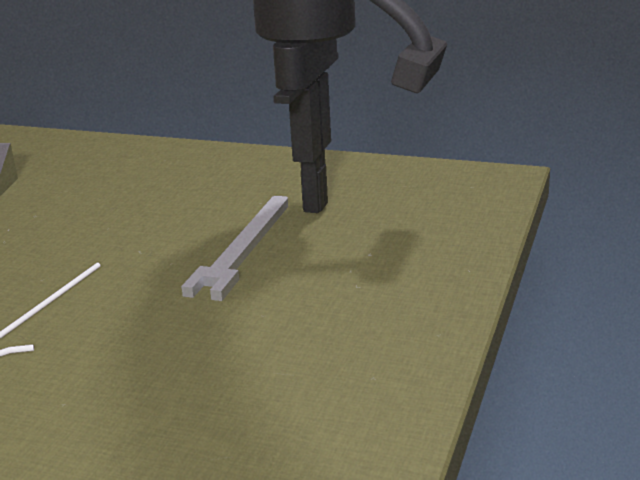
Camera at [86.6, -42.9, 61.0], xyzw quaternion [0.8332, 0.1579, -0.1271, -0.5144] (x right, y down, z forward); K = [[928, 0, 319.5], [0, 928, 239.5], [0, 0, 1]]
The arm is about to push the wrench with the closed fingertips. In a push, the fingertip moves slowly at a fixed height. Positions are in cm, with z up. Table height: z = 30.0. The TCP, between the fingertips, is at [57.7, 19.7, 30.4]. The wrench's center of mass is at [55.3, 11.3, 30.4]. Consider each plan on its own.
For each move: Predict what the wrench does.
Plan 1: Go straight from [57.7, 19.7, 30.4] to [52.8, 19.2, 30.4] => It slides, and turns counterclockwise by about 15° (seen from above).
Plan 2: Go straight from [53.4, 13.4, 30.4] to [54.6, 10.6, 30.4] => It slides along with almost no turn.
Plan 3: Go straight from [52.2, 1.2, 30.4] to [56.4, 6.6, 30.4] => It slides, and turns counterclockwise by about 20° (seen from above).
